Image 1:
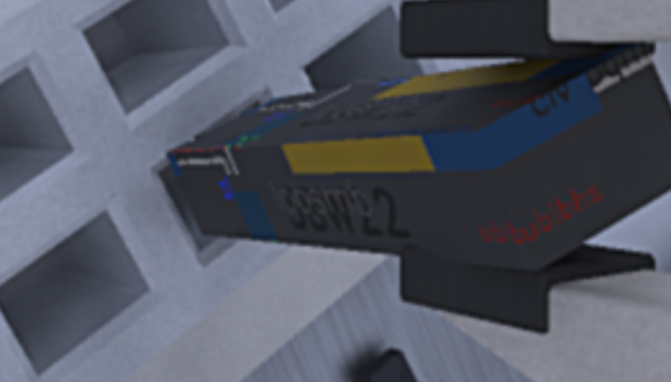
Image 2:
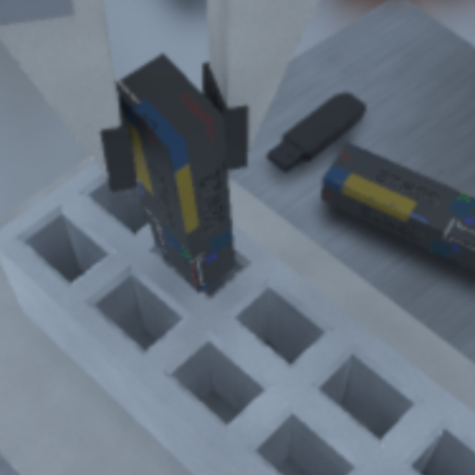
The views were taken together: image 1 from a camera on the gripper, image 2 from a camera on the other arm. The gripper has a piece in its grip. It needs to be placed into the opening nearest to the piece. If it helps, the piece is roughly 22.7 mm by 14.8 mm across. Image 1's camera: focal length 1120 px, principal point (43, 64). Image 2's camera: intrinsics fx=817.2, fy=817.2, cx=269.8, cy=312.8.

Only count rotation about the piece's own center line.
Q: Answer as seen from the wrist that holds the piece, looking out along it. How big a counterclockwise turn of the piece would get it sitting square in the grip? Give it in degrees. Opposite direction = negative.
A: -23
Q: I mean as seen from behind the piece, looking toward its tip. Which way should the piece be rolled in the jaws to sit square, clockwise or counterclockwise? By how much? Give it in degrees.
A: clockwise, 23°
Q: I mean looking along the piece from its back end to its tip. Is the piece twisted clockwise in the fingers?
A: no
